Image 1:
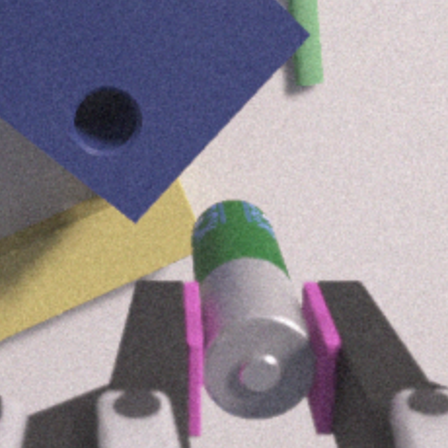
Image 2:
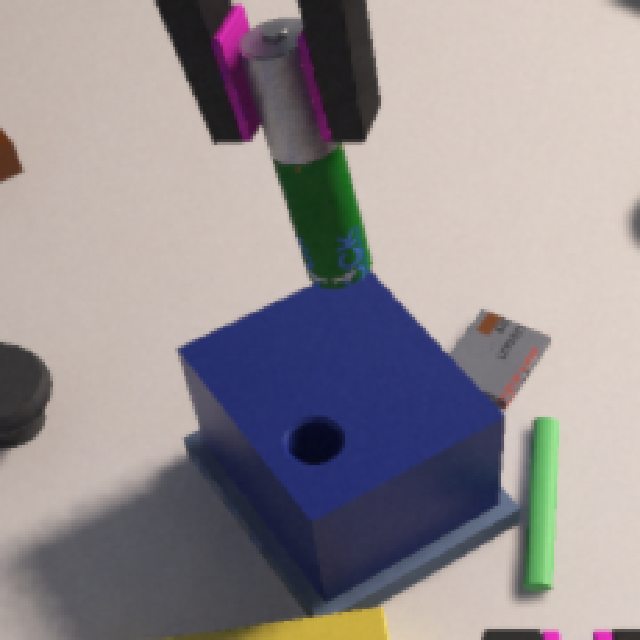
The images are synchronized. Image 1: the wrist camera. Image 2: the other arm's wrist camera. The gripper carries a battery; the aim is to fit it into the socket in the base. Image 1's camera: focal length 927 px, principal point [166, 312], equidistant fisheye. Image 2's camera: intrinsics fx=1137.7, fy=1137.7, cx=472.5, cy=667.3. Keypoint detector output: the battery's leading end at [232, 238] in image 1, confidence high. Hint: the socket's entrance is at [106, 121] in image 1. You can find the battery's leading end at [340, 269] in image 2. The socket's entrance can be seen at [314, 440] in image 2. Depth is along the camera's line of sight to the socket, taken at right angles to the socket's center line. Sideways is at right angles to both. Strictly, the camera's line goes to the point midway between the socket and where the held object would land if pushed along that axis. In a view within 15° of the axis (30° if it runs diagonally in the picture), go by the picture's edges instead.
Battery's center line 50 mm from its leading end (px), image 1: [259, 370]
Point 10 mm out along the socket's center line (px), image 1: [111, 133]
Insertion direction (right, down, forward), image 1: [-0.18, -0.45, 0.88]
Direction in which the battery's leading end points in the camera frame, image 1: [0.00, -0.39, 0.92]
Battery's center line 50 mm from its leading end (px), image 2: [275, 36]
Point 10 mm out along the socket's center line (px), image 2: [310, 415]
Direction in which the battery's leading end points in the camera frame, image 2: [0.14, 0.55, 0.82]
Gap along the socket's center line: 65.6 mm
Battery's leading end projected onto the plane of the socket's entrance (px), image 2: [359, 460]
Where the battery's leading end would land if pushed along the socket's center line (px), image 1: [164, 134]
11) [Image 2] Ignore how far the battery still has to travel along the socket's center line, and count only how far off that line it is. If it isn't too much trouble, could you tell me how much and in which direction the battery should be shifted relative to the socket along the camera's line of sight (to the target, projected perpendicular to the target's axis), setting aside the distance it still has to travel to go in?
8.5 mm away from the camera
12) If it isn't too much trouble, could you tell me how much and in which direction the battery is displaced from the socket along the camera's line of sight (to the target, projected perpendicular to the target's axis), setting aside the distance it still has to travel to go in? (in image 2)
8.5 mm toward the camera
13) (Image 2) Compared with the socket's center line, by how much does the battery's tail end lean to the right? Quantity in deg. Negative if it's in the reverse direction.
-8
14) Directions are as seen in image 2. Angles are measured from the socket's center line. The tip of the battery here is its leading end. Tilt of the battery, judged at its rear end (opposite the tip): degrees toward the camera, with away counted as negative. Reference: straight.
-7°
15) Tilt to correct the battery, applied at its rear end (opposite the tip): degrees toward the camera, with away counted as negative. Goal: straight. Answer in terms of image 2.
7°
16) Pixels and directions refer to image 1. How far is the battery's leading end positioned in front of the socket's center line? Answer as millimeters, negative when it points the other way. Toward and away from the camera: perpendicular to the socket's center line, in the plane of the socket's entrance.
-9.8
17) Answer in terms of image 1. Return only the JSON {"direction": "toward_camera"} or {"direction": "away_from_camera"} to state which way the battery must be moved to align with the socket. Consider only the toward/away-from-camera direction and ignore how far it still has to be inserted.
{"direction": "toward_camera"}
